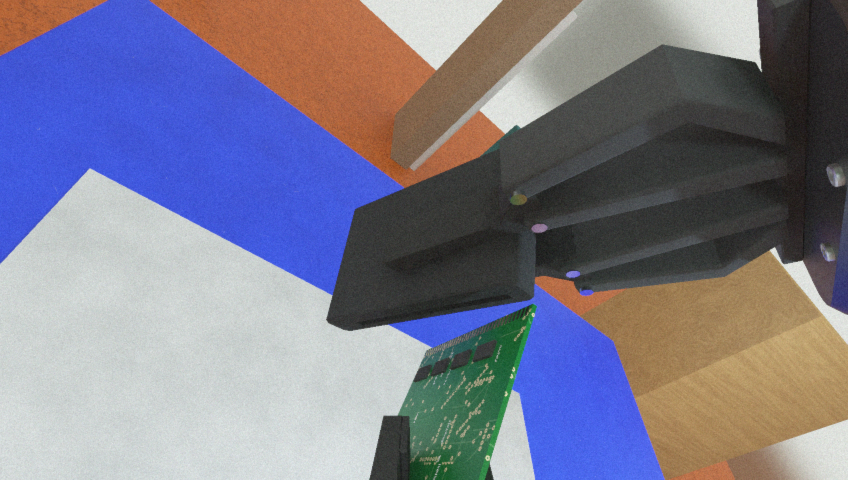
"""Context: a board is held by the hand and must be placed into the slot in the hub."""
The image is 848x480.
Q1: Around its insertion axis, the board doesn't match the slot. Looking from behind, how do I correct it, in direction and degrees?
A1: Clockwise by 21°
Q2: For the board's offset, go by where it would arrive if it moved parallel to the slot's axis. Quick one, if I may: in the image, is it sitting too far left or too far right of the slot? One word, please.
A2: right
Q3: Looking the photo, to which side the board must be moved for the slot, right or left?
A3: Left
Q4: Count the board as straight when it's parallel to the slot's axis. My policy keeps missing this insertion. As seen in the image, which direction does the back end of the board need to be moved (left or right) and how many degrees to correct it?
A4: Right, 15 degrees
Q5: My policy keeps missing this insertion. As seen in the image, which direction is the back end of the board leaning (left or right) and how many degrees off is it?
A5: Left, 15 degrees
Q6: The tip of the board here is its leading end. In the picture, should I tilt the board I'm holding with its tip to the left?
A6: Yes
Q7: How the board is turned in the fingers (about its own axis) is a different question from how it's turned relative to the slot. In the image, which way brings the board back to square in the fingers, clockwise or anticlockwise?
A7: anticlockwise
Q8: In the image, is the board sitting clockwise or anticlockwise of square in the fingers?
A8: clockwise
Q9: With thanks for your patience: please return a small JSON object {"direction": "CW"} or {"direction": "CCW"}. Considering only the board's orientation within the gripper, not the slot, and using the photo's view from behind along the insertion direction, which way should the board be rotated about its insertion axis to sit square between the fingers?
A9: {"direction": "CCW"}
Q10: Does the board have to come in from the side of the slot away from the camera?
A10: Yes
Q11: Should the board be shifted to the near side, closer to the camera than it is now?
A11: Yes
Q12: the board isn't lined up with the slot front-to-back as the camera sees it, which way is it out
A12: back, away from the camera
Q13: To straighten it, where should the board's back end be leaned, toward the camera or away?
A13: It should be leaned away from the camera.
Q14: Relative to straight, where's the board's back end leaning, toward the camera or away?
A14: It's leaning toward the camera.
